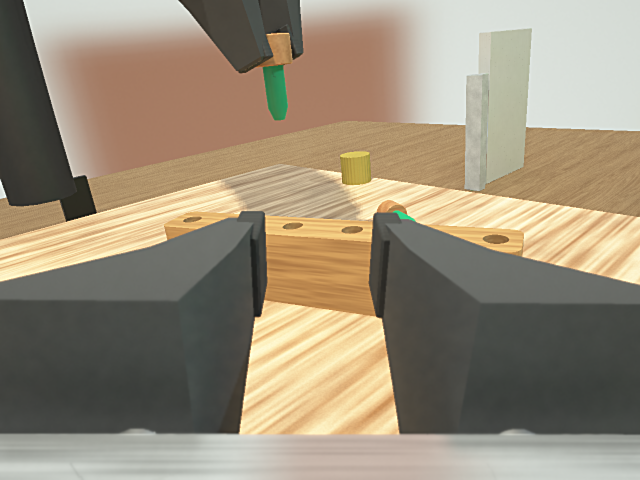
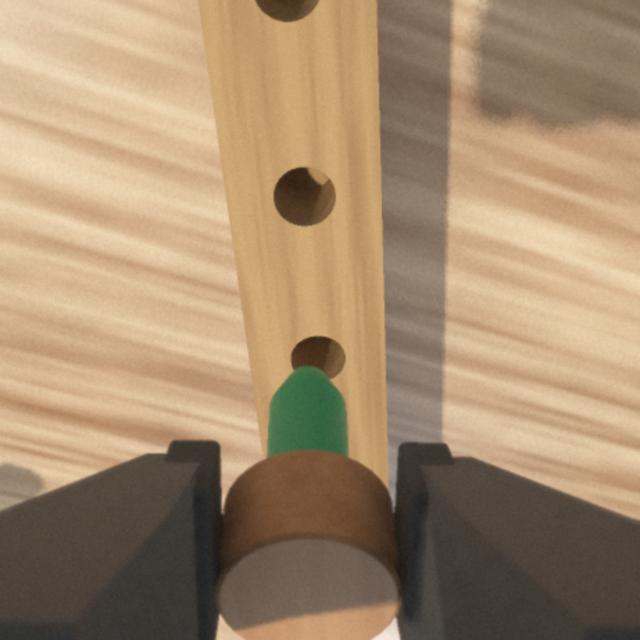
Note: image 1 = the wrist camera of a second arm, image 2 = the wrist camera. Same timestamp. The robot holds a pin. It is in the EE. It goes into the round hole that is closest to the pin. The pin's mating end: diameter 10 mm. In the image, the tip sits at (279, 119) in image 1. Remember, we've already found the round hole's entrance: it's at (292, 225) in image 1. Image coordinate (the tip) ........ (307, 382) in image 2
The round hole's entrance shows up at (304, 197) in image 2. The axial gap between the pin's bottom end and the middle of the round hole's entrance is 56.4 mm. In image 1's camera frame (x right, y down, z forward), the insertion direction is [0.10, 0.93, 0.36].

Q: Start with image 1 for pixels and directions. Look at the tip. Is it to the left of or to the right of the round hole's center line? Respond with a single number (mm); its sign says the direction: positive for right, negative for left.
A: 0
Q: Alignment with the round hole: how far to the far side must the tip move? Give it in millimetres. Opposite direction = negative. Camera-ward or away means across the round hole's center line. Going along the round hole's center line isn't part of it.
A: 0
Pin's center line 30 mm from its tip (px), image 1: (271, 55)
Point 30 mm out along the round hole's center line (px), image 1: (285, 171)
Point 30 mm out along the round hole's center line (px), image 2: (305, 282)
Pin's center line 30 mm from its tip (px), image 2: (308, 541)
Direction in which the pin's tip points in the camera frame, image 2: [-0.01, -0.67, 0.74]
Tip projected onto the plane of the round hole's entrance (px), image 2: (305, 197)
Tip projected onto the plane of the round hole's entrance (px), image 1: (293, 225)
